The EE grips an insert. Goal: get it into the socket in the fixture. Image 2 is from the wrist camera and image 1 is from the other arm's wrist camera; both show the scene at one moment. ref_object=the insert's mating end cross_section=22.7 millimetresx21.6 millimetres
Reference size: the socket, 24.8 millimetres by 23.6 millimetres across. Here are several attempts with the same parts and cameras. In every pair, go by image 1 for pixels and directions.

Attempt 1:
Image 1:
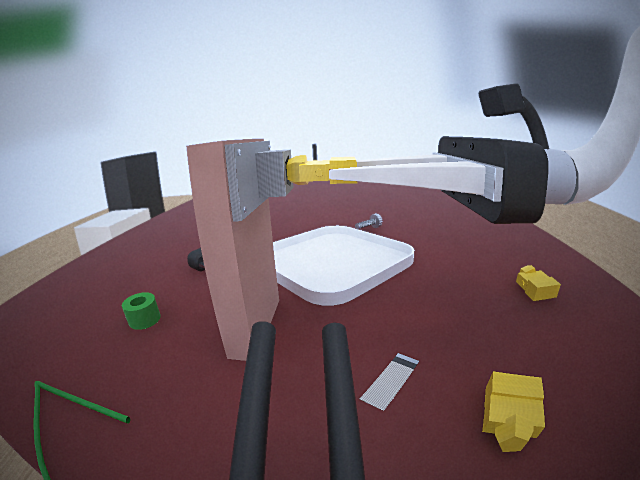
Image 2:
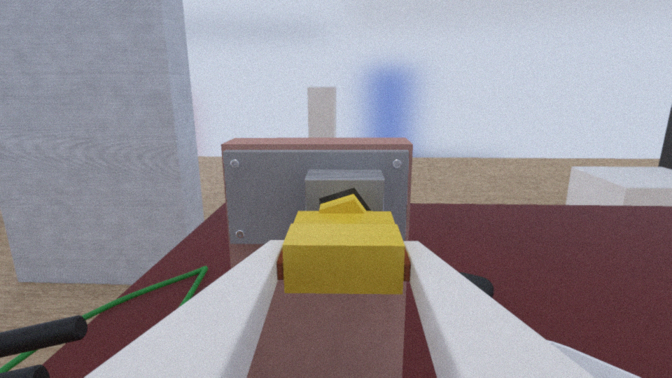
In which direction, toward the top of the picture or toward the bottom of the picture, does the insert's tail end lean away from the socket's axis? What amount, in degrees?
0 degrees
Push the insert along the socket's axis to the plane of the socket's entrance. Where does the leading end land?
(288, 171)

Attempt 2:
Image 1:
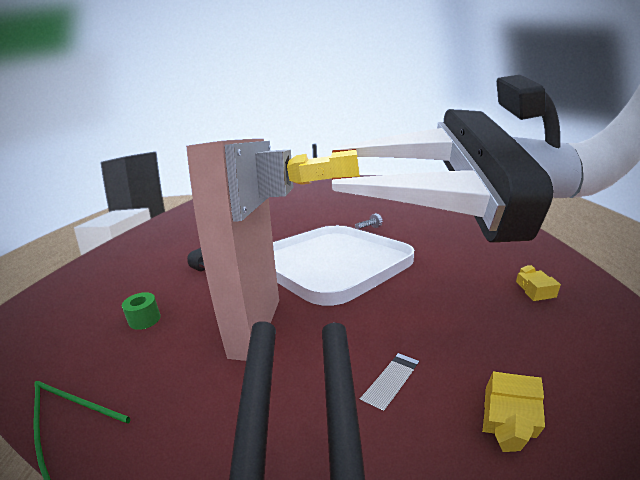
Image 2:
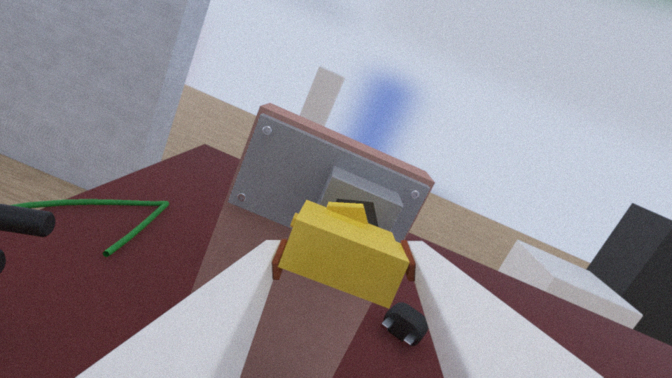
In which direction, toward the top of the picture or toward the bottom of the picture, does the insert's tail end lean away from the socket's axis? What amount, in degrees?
6 degrees up
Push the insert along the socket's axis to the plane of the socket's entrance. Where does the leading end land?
(287, 172)

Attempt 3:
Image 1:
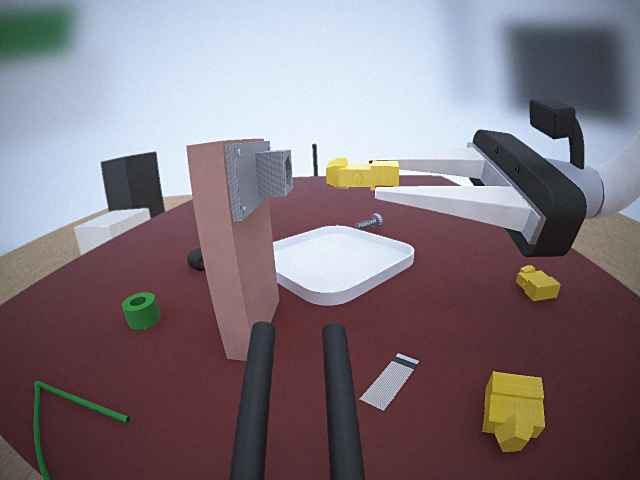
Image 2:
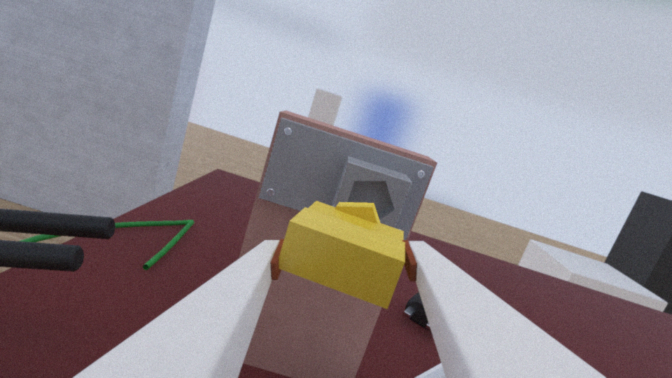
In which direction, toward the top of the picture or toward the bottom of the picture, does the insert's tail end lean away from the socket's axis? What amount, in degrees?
1 degree down
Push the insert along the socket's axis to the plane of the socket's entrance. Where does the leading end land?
(287, 176)

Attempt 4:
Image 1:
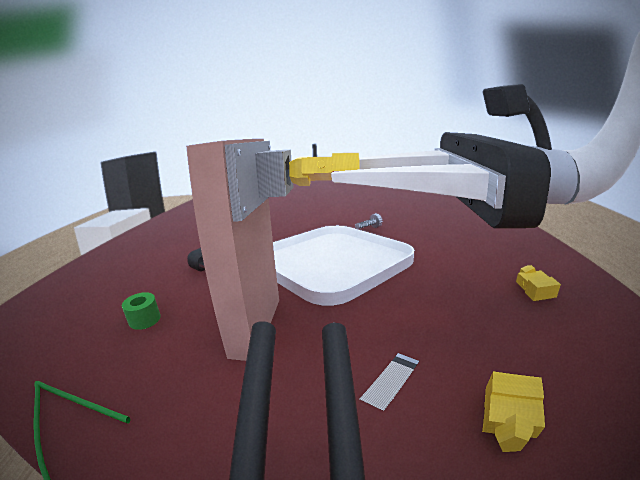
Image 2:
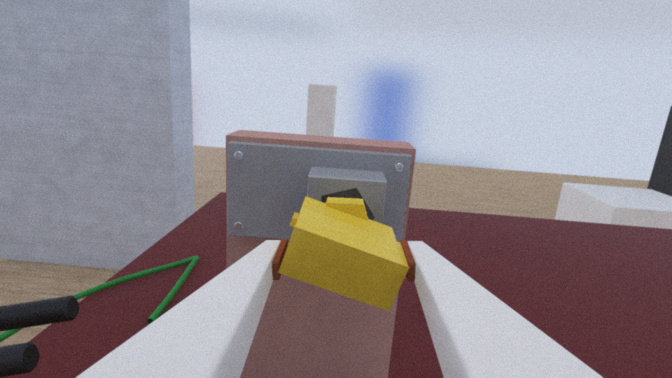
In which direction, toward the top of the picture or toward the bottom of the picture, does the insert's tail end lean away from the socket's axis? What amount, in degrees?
0 degrees
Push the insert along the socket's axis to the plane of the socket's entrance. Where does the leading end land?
(288, 170)

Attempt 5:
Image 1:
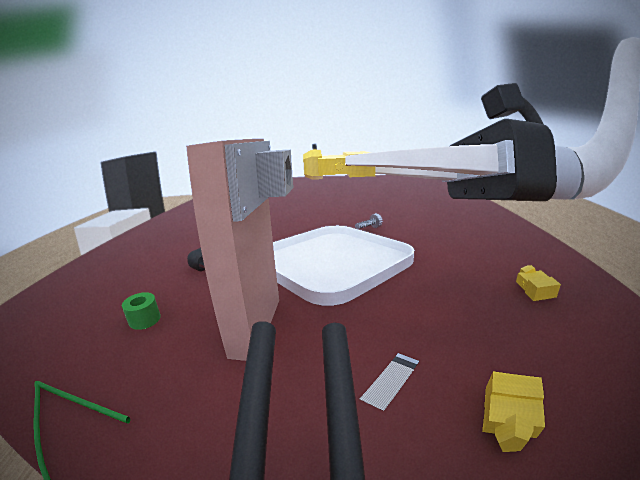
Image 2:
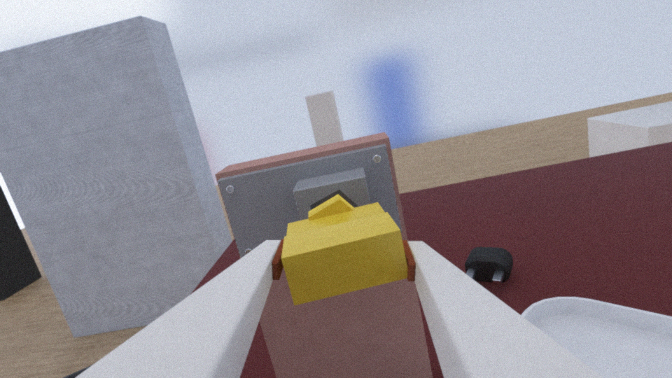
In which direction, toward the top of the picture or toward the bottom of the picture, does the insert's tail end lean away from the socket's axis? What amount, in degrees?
1 degree up
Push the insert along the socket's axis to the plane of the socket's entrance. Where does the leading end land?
(288, 166)
